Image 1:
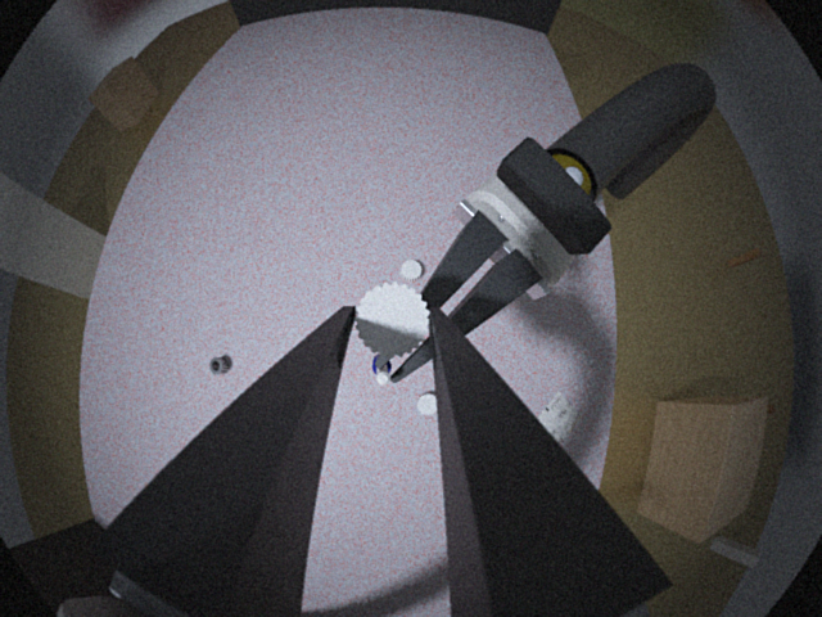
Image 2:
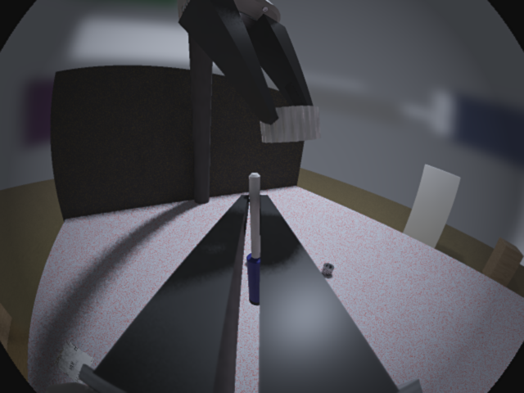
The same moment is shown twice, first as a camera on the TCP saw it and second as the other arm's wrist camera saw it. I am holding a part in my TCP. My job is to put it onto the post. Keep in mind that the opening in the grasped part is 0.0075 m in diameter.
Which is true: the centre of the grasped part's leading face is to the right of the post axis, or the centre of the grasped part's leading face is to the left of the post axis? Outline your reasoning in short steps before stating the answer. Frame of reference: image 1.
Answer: Leading end at (387, 320), post at (383, 378)
Gap along the axis ≈ 23.4 mm
Pushed straight on, it lands at (386, 323)
Its miss has a component of 2.4 px to the right
Scale that way ≈ 1.89 px/mm
Offset = 2.4 / 1.89 = 1.3 mm
Answer: Right

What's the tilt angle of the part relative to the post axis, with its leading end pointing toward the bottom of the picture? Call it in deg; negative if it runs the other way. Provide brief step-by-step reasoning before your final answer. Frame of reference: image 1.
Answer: Leading end at (387, 320)
10 mm back along its center line: (391, 320)
If it were straight, that would be at (388, 318)
The difference has a component of 1.4 px toward the bottom of the picture
At about 2.4 px/mm, that's 1.4 / 2.4 = 0.6 mm
Its tail end leans asin(0.6 / 10) = 3° that way, so its leading end points toward the top of the picture
Answer: -3

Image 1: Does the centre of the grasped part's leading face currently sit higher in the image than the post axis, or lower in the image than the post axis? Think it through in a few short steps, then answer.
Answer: Leading end at (387, 320), post at (383, 378)
Gap along the axis ≈ 23.4 mm
Pushed straight on, it lands at (386, 323)
Its miss has a component of 55.9 px toward the top of the picture
Scale that way ≈ 1.89 px/mm
Offset = 55.9 / 1.89 = 29.6 mm
Answer: Higher

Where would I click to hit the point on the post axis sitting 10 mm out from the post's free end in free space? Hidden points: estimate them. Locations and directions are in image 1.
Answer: (384, 381)

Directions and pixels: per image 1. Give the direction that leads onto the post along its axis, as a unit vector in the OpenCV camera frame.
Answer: [-0.11, 0.10, 0.99]

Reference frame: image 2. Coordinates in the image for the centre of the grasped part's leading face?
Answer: (291, 139)

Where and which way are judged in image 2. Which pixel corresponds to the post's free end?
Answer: (254, 173)

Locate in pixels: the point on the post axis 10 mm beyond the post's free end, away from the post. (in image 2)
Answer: (254, 158)

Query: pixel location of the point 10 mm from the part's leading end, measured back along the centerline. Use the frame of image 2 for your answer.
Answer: (289, 119)

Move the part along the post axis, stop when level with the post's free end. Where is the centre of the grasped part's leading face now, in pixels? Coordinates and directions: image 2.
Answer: (290, 182)
